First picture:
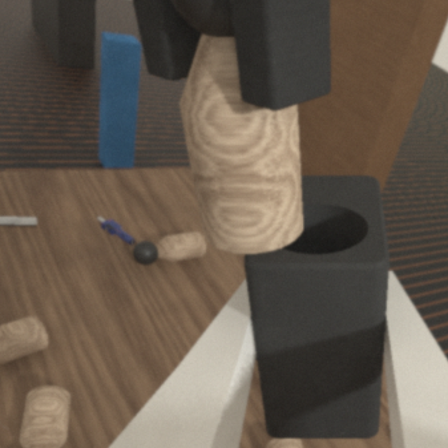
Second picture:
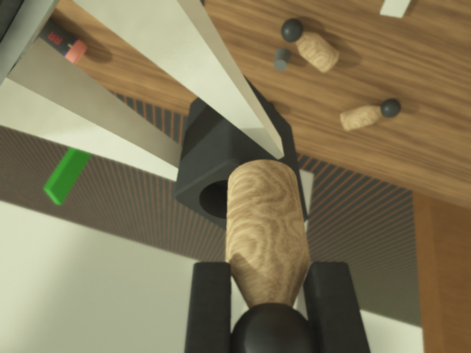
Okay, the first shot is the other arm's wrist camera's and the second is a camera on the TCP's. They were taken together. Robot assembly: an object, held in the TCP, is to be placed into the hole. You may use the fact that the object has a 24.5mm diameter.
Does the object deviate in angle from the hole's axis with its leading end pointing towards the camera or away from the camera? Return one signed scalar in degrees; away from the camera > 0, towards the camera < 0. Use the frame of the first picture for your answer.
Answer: 0
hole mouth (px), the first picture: (317, 227)
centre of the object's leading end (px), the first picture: (253, 228)
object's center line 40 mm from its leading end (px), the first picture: (233, 54)
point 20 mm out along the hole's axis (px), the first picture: (314, 149)
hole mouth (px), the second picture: (231, 201)
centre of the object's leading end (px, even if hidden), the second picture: (262, 182)
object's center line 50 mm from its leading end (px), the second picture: (272, 334)
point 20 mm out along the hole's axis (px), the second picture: (230, 247)
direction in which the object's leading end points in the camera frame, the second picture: [0.01, -0.74, 0.67]
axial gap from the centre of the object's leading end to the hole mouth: 0 mm
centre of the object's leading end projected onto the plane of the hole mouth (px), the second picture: (262, 182)
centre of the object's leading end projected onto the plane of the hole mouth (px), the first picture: (254, 229)

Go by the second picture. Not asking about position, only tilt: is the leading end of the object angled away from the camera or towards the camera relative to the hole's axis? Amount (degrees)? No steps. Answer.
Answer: 0 degrees

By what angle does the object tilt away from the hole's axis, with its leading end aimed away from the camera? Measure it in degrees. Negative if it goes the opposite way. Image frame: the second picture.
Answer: 0
